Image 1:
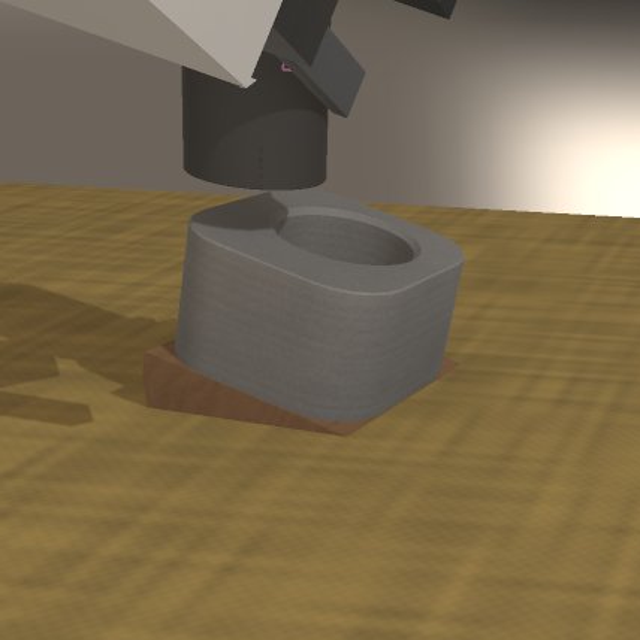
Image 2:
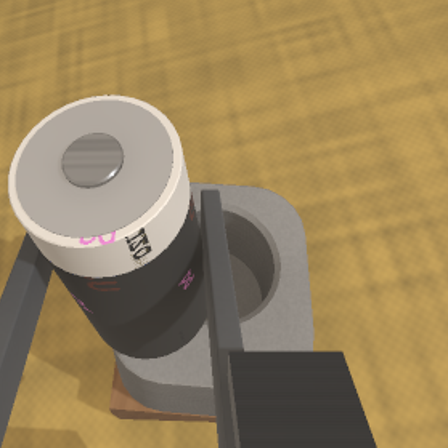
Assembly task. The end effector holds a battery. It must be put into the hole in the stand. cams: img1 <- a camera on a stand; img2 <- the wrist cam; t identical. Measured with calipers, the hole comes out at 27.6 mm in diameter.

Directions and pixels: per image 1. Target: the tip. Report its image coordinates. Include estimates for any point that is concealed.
(256, 174)

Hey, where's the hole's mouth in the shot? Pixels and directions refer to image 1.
(347, 235)

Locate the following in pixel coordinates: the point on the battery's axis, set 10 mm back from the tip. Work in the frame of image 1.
(256, 122)

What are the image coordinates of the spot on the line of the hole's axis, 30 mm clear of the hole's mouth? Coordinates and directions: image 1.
(371, 91)

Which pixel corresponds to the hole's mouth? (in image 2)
(216, 259)

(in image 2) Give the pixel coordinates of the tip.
(150, 292)

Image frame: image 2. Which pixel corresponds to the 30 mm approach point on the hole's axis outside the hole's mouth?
(225, 197)

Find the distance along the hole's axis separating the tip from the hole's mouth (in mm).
10.1

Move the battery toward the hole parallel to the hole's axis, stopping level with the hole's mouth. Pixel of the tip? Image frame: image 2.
(151, 309)

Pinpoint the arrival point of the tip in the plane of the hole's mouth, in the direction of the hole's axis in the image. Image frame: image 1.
(249, 222)

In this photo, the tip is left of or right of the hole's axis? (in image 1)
Left

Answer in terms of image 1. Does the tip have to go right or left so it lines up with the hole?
Right

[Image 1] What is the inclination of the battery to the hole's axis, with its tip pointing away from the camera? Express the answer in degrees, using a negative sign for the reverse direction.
-4

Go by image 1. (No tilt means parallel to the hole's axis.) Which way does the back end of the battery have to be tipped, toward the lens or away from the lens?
Toward the lens

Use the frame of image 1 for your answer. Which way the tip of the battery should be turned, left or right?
It should be turned to the left.

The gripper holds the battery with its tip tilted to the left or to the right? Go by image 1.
The tip is tilted to the right.

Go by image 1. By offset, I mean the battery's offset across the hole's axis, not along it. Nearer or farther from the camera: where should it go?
farther

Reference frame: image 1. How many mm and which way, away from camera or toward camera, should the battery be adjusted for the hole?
3.5 mm away from the camera.

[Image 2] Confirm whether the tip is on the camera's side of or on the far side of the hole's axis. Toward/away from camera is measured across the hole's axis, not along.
Camera's side

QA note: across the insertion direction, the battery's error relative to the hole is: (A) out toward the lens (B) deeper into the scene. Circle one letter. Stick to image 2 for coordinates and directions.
A
